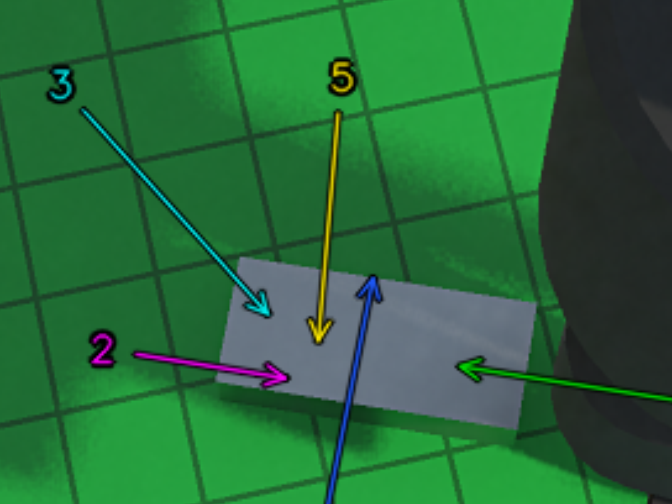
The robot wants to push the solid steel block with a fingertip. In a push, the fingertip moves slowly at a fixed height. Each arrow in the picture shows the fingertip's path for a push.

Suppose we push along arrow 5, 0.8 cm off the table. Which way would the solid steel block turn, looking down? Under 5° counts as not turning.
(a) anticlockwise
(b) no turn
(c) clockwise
a
